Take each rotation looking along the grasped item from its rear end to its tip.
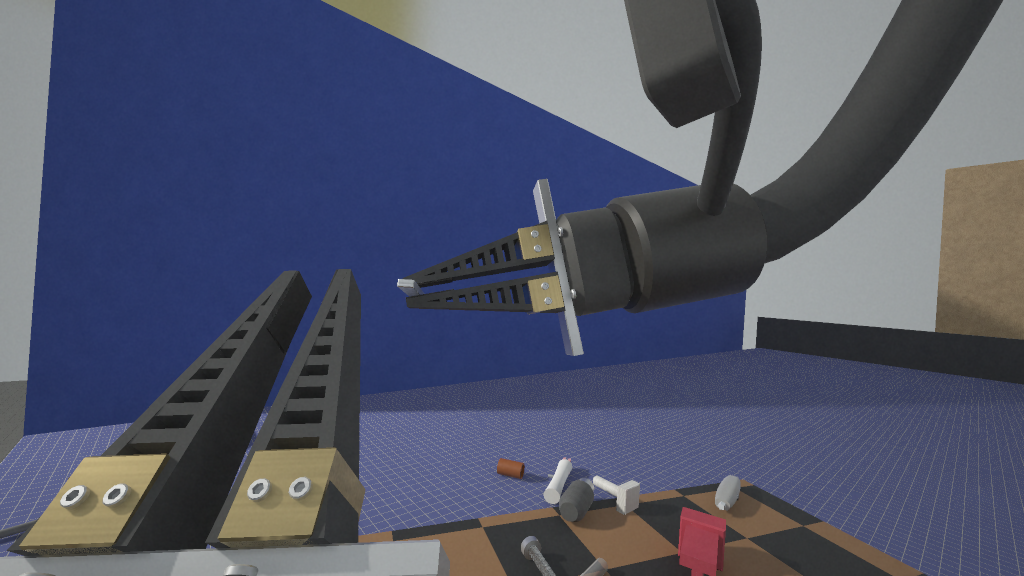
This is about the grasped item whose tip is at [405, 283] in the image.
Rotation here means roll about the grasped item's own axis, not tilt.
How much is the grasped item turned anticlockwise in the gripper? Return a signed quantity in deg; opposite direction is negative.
14

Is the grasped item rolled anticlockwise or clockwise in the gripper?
Anticlockwise
